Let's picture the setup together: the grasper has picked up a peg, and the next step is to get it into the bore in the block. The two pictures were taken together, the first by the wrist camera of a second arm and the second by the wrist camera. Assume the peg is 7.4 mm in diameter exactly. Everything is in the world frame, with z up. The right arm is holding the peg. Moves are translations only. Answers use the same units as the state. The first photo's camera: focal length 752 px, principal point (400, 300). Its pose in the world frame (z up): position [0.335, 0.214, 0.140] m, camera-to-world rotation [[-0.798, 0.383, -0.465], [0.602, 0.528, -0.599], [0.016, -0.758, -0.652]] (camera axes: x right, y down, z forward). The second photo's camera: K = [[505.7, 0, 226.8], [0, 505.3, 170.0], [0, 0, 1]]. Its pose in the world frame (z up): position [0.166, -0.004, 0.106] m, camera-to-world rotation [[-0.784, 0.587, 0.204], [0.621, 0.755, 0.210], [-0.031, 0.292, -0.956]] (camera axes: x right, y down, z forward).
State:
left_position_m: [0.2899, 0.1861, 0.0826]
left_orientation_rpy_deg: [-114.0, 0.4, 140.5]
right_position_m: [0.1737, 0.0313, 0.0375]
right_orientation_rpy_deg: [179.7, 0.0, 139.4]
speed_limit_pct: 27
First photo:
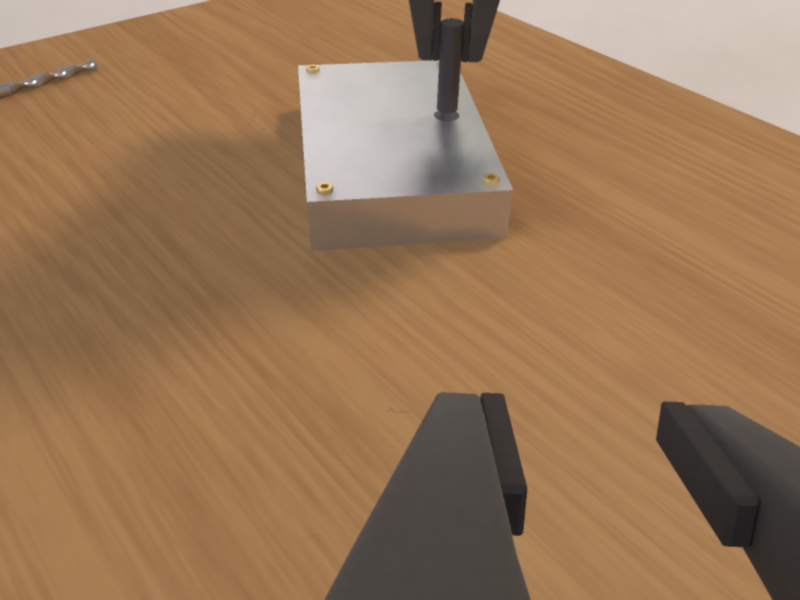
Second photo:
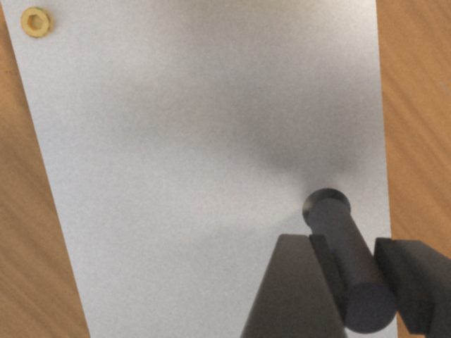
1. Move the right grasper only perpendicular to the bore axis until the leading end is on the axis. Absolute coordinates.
[0.1736, 0.0311, 0.0375]

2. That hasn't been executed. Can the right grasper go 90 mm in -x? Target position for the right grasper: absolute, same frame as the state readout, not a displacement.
[0.0837, 0.0313, 0.0375]
